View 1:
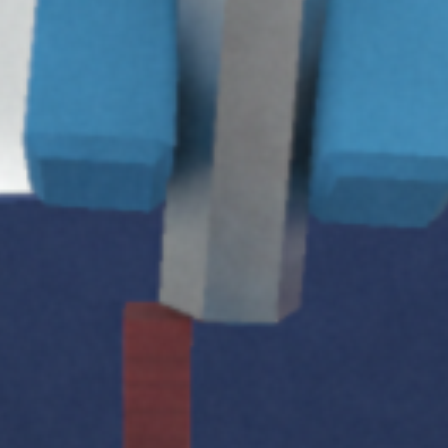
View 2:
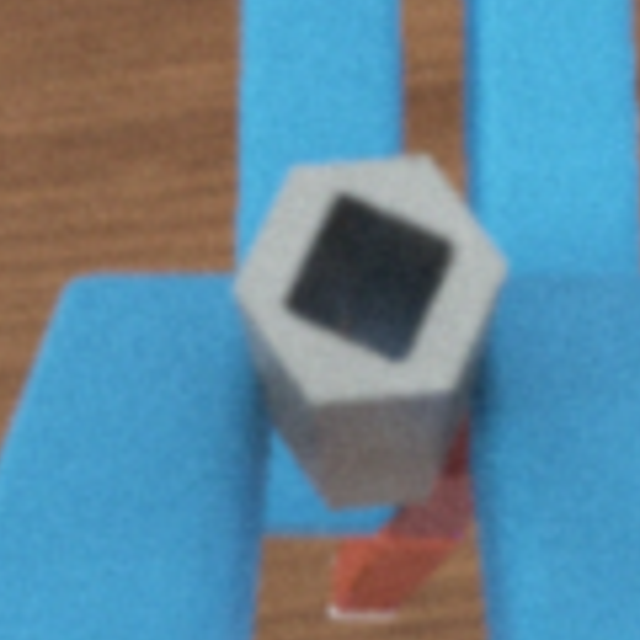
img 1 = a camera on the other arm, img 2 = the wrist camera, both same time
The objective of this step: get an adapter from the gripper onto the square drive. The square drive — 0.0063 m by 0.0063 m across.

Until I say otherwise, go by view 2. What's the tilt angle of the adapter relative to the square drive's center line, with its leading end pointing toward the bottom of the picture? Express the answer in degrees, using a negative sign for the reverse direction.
-0.2
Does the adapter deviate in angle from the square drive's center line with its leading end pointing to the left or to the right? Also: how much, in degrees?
3.2° right
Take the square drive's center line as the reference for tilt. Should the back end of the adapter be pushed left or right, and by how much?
Right, 3.2°
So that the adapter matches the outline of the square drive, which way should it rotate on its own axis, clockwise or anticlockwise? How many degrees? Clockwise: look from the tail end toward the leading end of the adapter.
25.0° anticlockwise
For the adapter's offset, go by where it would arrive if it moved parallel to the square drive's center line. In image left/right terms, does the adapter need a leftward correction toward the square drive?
No
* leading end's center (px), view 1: [229, 307]
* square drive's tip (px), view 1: [157, 311]
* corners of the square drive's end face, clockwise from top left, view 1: [125, 302], [189, 302], [191, 320], [123, 319]
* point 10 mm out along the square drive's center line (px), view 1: [158, 208]
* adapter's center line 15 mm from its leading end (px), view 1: [241, 152]
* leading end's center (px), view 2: [370, 423]
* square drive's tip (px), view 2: [467, 431]
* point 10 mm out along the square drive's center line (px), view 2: [481, 409]
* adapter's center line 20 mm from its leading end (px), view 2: [370, 374]
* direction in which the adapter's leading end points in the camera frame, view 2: [0.00, 0.34, 0.94]
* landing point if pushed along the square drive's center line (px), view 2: [370, 424]
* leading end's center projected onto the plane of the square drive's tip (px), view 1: [229, 312]
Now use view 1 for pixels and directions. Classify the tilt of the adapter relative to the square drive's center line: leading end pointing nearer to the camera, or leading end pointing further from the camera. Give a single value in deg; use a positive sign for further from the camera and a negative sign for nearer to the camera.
-0.2
